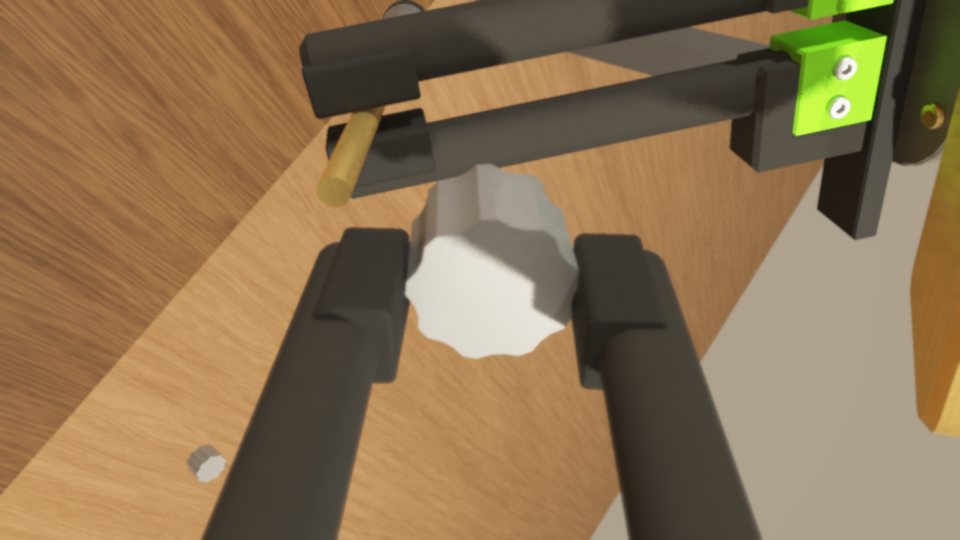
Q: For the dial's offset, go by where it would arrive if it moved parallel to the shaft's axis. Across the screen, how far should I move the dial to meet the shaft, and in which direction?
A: 24.2 mm to the left
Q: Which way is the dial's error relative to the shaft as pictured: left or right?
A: Right
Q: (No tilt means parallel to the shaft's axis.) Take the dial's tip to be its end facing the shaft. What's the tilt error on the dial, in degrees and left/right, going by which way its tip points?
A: 3.6° left
